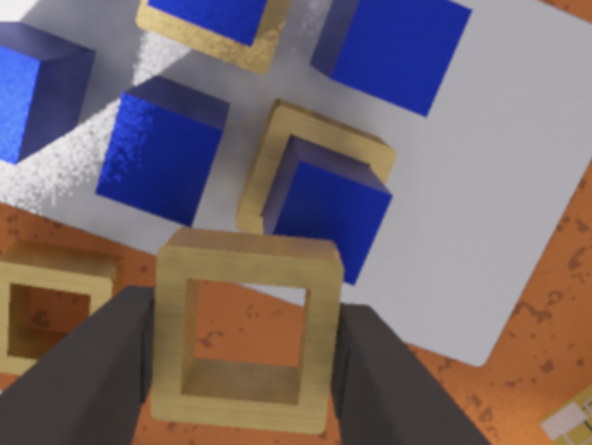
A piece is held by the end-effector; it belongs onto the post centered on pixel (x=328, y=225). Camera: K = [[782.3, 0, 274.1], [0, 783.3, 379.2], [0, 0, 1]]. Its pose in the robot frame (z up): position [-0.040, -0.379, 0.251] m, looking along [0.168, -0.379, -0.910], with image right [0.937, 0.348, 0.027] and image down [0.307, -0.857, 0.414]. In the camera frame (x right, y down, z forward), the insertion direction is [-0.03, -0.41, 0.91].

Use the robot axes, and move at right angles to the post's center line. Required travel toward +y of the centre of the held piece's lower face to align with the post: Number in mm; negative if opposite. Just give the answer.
+19.6

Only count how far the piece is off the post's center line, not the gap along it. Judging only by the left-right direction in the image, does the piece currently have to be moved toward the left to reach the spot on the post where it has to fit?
No

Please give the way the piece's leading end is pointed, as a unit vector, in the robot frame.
[0.08, -0.07, -0.99]

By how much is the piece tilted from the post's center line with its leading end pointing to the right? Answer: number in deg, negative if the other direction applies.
+2

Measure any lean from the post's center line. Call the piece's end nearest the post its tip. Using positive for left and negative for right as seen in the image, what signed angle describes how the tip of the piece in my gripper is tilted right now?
-2°

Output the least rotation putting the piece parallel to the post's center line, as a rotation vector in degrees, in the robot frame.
[4, 4, 0]

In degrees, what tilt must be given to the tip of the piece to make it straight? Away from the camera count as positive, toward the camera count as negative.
-6°

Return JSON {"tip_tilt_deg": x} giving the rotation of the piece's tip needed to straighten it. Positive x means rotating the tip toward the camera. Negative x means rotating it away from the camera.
{"tip_tilt_deg": 6}

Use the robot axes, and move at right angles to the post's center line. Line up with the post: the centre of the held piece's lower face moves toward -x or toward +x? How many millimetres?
9.6 mm +x

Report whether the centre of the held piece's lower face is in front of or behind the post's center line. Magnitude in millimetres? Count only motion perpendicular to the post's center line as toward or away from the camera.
12.3 mm behind

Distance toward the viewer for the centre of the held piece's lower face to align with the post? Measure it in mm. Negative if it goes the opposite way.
+12.3

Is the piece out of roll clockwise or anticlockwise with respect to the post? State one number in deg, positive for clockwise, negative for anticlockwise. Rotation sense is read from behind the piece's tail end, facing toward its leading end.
-15

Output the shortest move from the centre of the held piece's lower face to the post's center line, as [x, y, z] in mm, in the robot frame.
[9.6, 19.6, 0.0]
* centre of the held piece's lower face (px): [250, 312]
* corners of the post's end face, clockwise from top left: [299, 160], [393, 195], [354, 286], [264, 254]
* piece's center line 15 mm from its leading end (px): [246, 332]

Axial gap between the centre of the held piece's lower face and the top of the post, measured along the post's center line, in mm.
Can't tell exactly when looking along the axis: probably 0 to 13 mm. A side view would settle it.
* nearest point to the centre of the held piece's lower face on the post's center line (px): [332, 236]
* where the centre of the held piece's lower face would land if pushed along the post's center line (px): [250, 297]
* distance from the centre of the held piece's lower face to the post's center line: 21.8 mm
